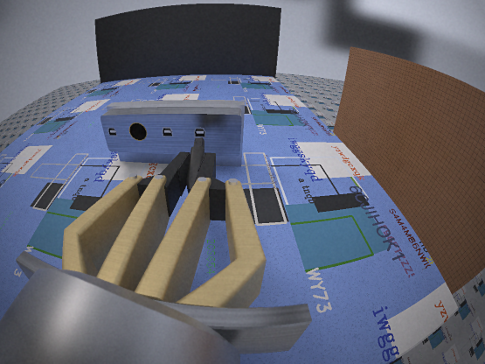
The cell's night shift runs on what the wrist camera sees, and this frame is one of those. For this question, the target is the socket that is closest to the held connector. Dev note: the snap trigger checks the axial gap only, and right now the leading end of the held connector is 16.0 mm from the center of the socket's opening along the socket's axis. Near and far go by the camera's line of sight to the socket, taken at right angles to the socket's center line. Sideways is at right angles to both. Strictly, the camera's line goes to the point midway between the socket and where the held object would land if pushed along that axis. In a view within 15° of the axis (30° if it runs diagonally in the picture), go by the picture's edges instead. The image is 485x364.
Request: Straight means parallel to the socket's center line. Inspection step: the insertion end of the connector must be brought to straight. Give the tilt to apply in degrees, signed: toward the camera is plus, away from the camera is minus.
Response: -11°
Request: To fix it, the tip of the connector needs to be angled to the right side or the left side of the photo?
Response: It needs to be angled to the right side.
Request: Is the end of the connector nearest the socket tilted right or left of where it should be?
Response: left
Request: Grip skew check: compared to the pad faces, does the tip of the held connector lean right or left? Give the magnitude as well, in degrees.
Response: left, 4 degrees
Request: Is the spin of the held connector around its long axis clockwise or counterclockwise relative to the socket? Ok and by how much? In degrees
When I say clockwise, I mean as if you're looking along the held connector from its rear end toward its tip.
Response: Hard to tell from this view: somewhere between 8 degrees clockwise and 22 degrees counterclockwise. I'd look again from closer, or from another side.
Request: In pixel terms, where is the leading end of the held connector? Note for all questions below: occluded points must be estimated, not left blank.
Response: (199, 140)
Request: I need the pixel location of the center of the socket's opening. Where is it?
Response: (199, 132)
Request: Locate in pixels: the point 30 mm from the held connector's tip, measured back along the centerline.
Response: (196, 169)
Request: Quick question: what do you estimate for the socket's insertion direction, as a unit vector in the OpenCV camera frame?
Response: [-0.01, -0.53, 0.85]
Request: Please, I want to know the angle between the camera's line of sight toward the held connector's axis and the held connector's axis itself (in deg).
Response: 42 degrees
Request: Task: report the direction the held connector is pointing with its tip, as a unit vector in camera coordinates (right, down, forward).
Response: [-0.06, -0.71, 0.70]
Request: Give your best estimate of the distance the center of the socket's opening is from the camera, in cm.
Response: 18.1 cm
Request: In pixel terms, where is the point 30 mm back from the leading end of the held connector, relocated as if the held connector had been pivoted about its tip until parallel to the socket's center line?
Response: (192, 161)
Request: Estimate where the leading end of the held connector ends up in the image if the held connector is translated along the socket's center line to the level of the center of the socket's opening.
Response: (202, 132)
